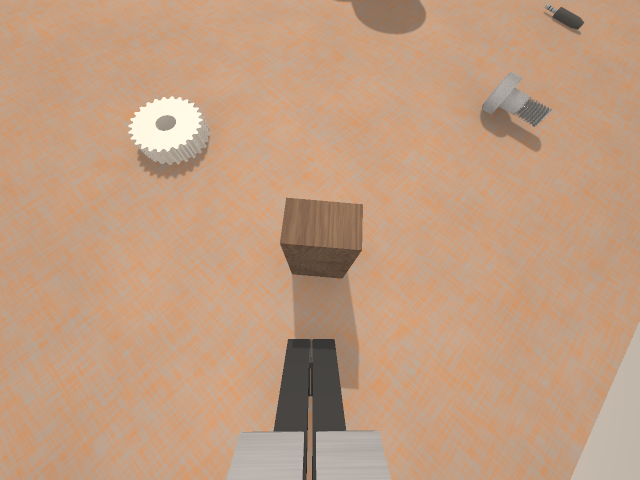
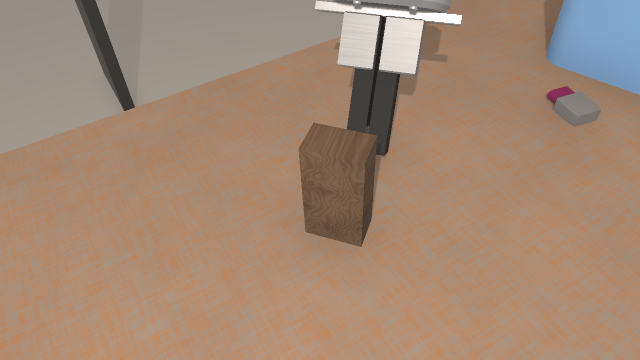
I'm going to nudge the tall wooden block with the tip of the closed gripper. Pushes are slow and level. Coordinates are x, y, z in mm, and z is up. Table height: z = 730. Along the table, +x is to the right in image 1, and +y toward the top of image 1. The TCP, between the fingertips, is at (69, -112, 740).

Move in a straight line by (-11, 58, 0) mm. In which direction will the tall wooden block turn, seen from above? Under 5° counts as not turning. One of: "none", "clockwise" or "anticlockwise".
clockwise
